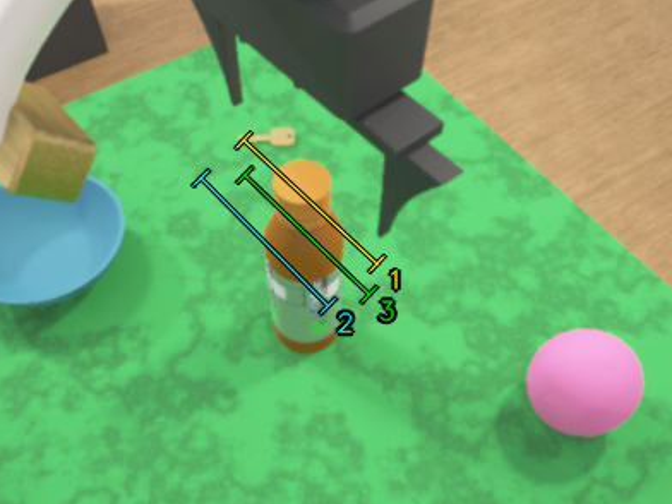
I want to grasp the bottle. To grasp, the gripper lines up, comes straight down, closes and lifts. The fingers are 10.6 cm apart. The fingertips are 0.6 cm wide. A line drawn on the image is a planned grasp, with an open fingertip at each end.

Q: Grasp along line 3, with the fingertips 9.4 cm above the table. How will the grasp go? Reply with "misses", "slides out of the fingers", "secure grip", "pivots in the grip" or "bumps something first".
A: secure grip
